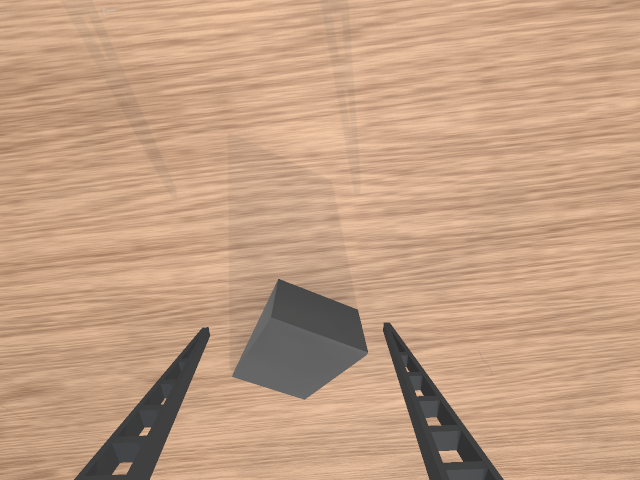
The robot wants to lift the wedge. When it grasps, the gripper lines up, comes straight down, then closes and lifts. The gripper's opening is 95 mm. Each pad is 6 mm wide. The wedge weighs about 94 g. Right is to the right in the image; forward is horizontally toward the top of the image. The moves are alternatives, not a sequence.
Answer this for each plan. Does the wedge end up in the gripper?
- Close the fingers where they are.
No
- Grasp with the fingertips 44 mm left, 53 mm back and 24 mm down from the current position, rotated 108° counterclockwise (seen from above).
No
